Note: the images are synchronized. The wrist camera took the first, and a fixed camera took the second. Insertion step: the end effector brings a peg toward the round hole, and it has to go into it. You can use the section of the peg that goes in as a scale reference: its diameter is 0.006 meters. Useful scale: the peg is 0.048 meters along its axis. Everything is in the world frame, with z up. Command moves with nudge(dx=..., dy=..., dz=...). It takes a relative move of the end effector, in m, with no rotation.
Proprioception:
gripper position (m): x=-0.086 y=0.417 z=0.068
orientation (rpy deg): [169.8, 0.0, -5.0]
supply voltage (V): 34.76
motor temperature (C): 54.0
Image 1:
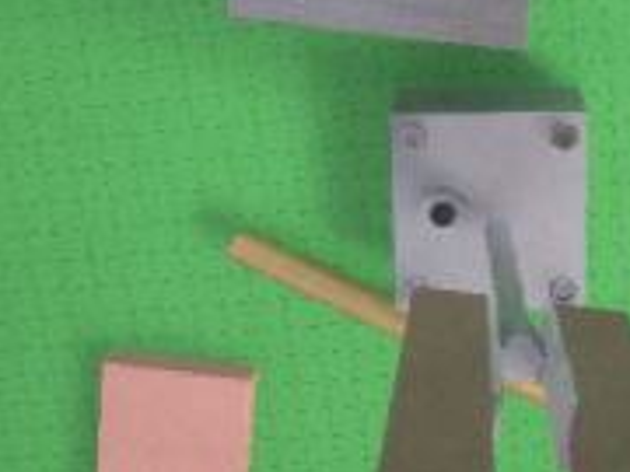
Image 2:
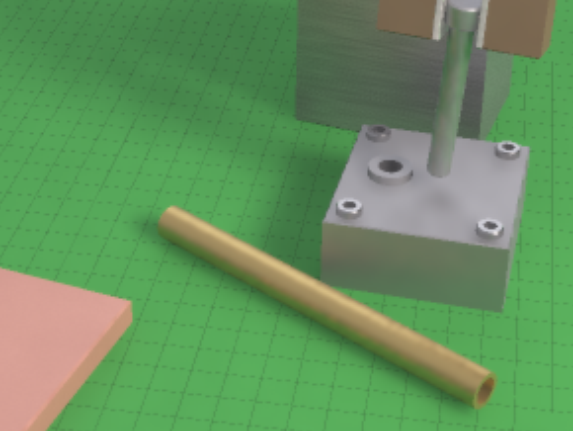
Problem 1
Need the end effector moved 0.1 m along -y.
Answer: nudge(dx=0.000, dy=-0.100, dz=0.000)

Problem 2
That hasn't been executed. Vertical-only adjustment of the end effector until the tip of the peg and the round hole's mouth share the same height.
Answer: nudge(dx=0.000, dy=0.000, dz=-0.002)
